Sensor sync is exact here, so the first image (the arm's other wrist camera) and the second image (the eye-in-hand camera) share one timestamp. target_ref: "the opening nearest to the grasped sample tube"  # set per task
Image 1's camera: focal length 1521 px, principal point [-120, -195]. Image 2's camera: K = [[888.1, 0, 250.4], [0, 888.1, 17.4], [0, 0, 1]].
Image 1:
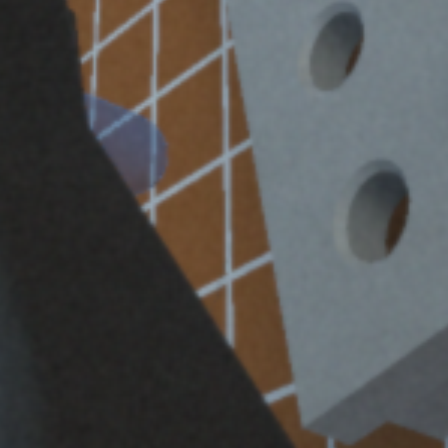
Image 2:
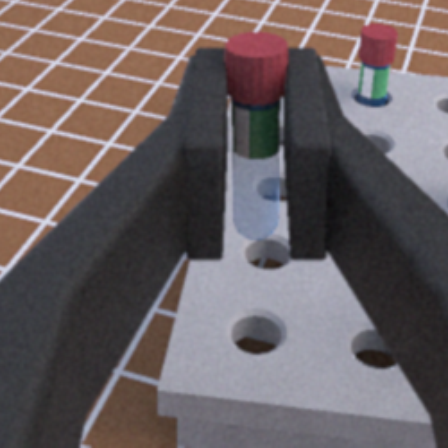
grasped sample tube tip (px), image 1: [160, 167]
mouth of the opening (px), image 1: [370, 213]
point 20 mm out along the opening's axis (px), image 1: [222, 153]
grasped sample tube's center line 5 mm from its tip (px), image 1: [119, 150]
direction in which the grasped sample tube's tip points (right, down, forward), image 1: [0.90, 0.39, 0.20]
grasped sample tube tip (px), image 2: [255, 235]
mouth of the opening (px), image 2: [256, 330]
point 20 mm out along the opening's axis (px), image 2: [261, 253]
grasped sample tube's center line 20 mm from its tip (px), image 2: [256, 141]
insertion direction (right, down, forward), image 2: [-0.04, 0.90, 0.44]
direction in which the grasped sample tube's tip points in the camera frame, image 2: [0.00, 0.92, 0.39]
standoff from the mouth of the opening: 2.8 cm
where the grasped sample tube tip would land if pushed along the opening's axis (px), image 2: [249, 346]
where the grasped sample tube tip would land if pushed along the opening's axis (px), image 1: [372, 251]
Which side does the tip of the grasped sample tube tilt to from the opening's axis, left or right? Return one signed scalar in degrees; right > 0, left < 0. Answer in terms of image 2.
+3
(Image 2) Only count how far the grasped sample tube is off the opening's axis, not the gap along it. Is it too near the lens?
Yes
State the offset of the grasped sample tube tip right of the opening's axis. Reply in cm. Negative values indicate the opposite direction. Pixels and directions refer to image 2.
-0.1
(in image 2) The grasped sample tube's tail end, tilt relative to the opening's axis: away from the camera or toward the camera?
away
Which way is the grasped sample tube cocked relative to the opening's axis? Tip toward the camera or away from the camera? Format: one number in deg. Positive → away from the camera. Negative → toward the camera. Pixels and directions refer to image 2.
-3
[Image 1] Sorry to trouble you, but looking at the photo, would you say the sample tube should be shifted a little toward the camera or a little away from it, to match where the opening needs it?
away
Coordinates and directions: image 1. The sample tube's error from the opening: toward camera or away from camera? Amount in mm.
Toward camera, 2 mm.
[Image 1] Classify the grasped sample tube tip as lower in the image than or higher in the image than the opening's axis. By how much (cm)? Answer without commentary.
0.4 cm lower
